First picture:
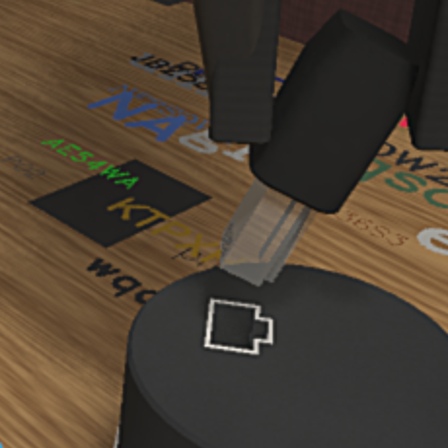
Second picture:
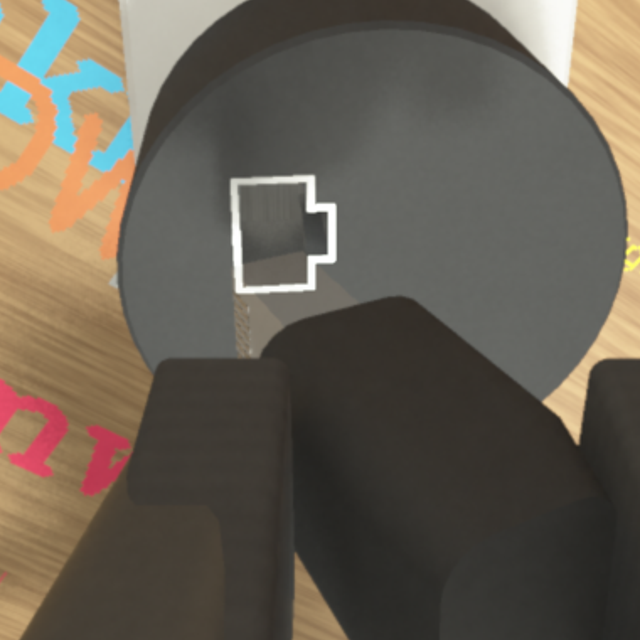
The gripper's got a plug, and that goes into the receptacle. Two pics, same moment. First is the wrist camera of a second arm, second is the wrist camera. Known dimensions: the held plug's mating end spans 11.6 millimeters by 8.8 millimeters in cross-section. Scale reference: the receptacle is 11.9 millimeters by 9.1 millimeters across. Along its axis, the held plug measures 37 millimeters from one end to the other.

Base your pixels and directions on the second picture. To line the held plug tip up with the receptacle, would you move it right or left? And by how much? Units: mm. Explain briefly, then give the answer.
Tip at [269, 316], receptacle at [273, 235]
Gap along the axis ≈ 13.0 mm
Pushed straight in, it lands at [265, 245]
Its miss has a component of 9.1 px left
Scale that way ≈ 9.76 px/mm
Offset = 9.1 / 9.76 = 0.9 mm
Answer: 0.9 mm right

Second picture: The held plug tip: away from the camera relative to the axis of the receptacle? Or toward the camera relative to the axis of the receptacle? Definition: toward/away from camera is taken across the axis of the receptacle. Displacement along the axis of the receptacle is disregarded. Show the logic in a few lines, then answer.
The second picture: tip at [269, 316], receptacle at [273, 235]
The first picture: tip at [239, 260], receptacle at [233, 325]
Let g be the gap along the axis, d the offset away from the second picture's camera, and s the offset to the right in the second picture
s ≈ -0.9 mm
In the second picture it looks 7.2 mm out along the axis: 0.48 g + 0.88 d + 0.01 s = 7.2
In the first picture it looks 9.9 mm out along the axis: 0.82 g - 0.58 d + 0.05 s = 9.9
Solving: g = 12.9 mm, d = 1.1 mm
Answer: Away

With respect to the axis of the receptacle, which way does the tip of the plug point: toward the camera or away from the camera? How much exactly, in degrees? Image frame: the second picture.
5 deg away

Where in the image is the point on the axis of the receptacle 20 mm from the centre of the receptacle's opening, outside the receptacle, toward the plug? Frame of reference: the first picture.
[252, 217]

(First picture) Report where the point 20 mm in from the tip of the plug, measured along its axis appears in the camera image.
[309, 148]

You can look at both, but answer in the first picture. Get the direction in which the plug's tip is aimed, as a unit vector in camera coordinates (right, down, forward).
[-0.42, 0.74, 0.53]

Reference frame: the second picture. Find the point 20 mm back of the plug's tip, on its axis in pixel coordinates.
[376, 440]

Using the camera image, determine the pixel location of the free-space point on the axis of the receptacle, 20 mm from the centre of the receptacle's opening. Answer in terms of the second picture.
[282, 353]

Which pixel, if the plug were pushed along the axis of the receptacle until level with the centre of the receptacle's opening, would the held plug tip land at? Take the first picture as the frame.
[227, 329]

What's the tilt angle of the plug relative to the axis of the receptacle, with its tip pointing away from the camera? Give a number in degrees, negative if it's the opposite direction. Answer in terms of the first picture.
-7

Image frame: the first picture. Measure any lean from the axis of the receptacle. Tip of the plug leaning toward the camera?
Yes
